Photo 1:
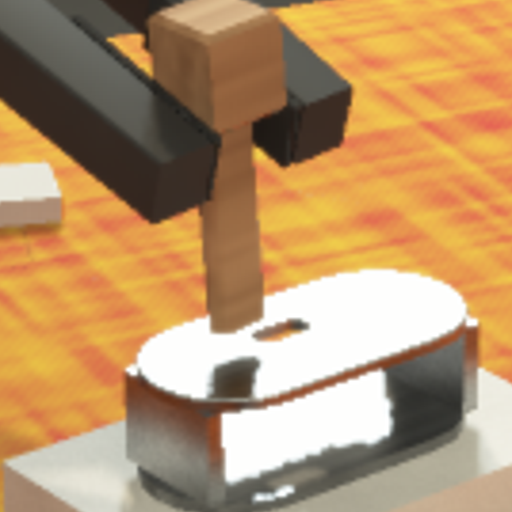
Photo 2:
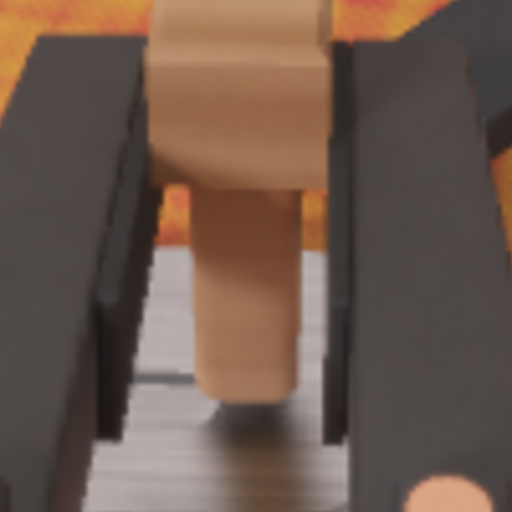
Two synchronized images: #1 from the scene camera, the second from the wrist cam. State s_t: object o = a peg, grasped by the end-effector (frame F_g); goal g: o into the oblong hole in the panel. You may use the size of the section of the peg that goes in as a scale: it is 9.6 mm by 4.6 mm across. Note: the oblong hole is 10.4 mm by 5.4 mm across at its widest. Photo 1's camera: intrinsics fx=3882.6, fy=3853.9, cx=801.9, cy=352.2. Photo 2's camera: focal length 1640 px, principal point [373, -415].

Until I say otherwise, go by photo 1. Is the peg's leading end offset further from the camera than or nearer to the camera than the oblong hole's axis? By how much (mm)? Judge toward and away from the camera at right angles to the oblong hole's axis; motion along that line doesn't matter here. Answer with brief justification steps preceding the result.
Photo 1: lower end at [237, 322], oblong hole at [281, 330]
Photo 2: lower end at [247, 376], oblong hole at [163, 399]
Let g be the gap along the axis, d the offset away from photo 1's camera, and s the offset to the right in photo 1
s ≈ -6.5 mm
In photo 1 it looks 1.3 mm out along the axis: 0.9 g + 0.44 d = 1.3
In photo 2 it looks 7.9 mm across the axis (right is positive): -0.82 d - 0.57 s = 7.9
Solving: g = 3.9 mm, d = -5.1 mm
Final answer: Nearer, 5.1 mm

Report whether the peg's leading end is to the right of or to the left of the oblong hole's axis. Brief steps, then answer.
Lower end at [237, 322], oblong hole at [281, 330]
Gap along the axis ≈ 3.9 mm
Pushed straight in, it lands at [237, 345]
Its miss has a component of 43.7 px to the left
Scale that way ≈ 6.69 px/mm
Offset = 43.7 / 6.69 = 6.5 mm
Final answer: Left

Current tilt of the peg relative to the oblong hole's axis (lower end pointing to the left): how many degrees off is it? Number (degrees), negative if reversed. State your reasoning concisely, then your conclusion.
Lower end at [237, 322]
50 mm back along its center line: [214, 18]
If it were straight, that would be at [233, 12]
The difference has a component of 19.0 px to the left
At about 7.02 px/mm, that's 19.0 / 7.02 = 2.7 mm
Its back end leans asin(2.7 / 50) = 3° that way, so its lower end points to the right
Final answer: -3

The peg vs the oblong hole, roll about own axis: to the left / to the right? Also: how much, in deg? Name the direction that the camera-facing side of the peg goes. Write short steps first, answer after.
Across its lower end, its midline runs from [213, 333] to [261, 311]
Matched to the oblong hole, that would run from [211, 333] to [262, 312]
So it's rolled about 3° to the right
Final answer: Right, 3°

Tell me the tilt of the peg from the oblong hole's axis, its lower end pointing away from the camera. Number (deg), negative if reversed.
2

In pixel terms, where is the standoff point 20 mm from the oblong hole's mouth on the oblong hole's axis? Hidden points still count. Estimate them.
[280, 211]

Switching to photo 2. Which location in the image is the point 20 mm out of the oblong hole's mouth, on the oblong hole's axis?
[140, 267]

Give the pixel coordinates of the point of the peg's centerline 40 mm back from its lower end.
[244, 84]

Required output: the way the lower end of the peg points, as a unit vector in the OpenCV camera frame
[-0.03, 0.84, 0.54]

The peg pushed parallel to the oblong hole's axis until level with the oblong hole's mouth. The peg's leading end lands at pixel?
[250, 401]
